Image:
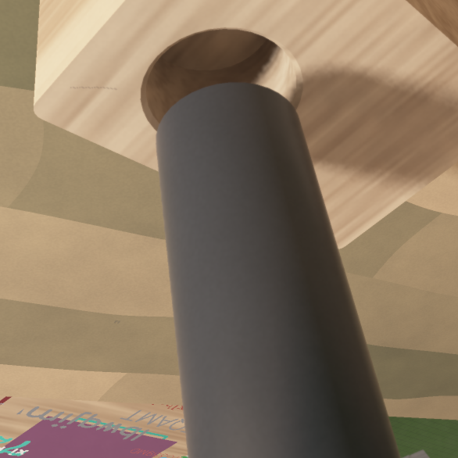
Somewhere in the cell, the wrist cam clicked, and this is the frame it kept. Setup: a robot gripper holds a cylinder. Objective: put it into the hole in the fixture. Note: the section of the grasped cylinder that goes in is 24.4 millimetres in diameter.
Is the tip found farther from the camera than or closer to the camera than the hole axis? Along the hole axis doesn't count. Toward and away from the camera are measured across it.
closer

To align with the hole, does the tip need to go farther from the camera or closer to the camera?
farther
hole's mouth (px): (223, 94)
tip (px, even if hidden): (228, 130)
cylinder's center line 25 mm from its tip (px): (251, 246)
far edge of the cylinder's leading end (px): (236, 169)
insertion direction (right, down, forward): [-0.24, -0.73, 0.64]
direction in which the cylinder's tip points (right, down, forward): [-0.24, -0.73, 0.64]
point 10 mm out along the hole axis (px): (231, 132)
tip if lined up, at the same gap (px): (231, 133)
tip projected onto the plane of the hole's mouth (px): (220, 91)
